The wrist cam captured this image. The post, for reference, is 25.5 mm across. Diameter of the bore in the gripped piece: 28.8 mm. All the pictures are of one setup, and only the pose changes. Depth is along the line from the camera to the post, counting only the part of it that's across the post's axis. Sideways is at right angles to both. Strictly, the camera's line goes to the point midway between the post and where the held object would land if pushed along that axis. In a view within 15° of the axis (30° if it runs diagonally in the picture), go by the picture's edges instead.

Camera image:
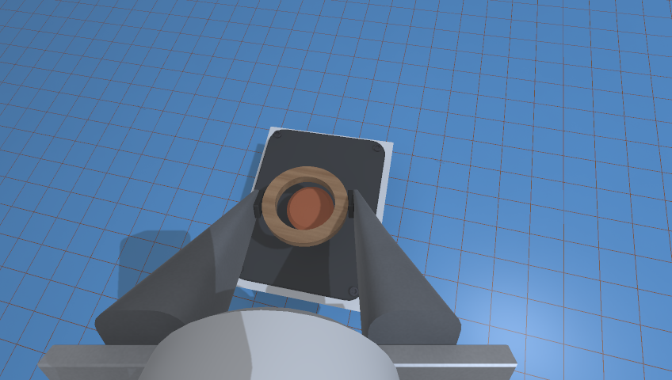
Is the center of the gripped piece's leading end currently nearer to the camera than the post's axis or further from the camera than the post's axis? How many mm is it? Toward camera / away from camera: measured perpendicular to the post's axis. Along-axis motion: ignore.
3 mm nearer
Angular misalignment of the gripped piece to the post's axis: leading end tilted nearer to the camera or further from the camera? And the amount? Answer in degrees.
6.3° nearer

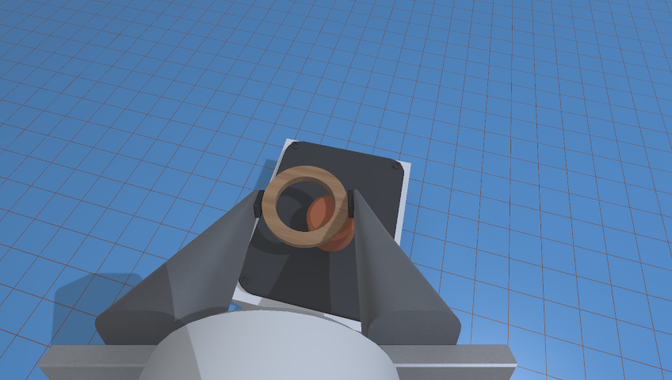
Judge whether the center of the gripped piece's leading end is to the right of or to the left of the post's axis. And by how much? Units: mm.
13 mm left
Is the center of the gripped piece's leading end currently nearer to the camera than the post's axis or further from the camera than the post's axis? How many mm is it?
3 mm further
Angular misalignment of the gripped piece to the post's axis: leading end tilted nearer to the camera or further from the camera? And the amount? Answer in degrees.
3.9° further

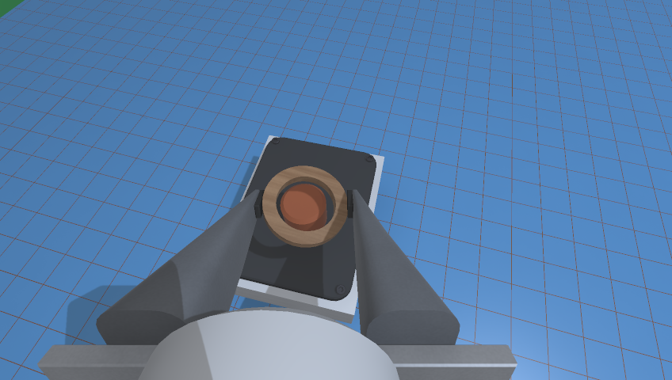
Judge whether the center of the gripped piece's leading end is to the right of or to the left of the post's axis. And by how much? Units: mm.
1 mm right
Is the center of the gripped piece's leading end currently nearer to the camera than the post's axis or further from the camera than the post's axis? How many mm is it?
11 mm nearer
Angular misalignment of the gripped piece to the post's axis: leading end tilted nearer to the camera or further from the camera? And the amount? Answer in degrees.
4.9° further

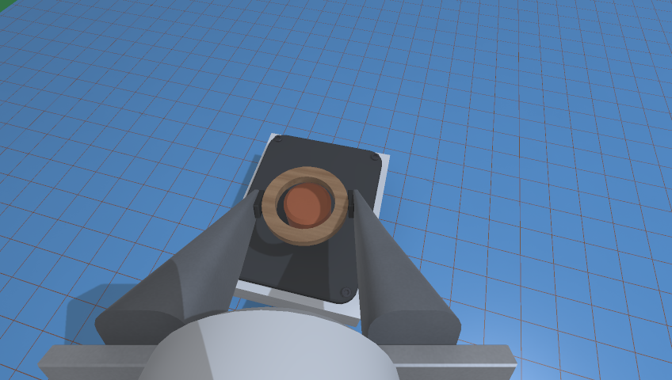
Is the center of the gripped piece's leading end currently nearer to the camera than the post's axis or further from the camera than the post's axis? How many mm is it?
8 mm nearer
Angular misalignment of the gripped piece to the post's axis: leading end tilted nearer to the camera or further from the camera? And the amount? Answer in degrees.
2.1° nearer

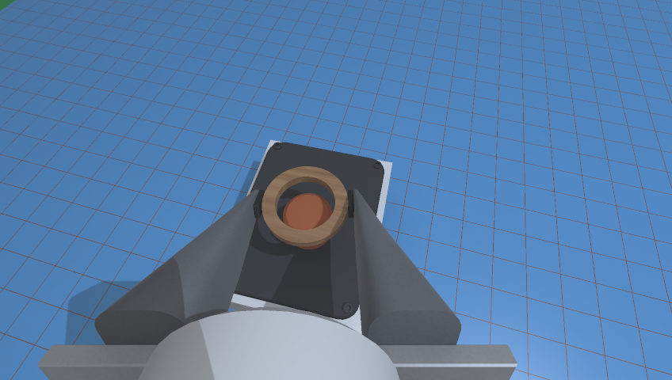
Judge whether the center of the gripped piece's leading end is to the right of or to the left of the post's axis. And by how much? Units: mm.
0 mm
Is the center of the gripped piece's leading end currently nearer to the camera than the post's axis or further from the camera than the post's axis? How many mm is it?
0 mm
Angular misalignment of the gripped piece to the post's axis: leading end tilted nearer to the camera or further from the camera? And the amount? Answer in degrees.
0.0°

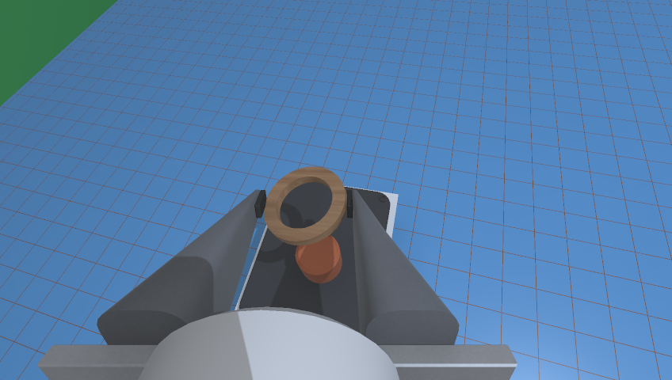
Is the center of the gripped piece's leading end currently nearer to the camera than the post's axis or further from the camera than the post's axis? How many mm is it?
11 mm further
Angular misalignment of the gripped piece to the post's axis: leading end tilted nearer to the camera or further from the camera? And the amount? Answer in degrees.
6.2° nearer

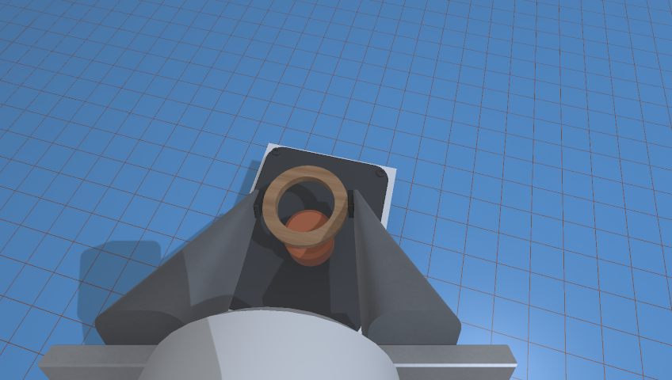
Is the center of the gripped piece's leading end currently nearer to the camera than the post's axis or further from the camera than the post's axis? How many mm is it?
11 mm further
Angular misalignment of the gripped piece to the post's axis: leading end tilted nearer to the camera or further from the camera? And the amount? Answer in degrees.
0.9° nearer

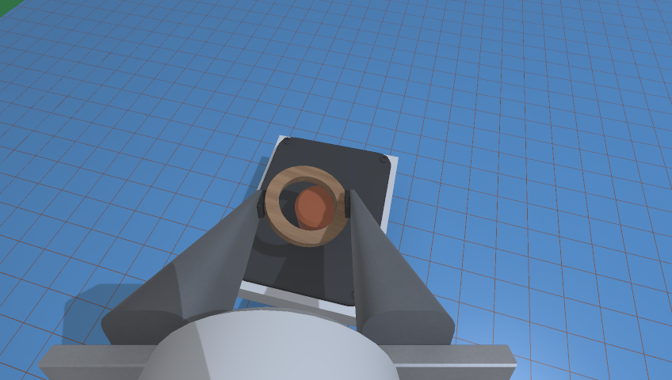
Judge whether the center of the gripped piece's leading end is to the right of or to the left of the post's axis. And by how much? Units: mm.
6 mm left
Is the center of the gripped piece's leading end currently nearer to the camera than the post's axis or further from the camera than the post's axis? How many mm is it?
6 mm nearer
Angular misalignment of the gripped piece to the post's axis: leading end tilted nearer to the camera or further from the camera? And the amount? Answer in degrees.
3.7° further
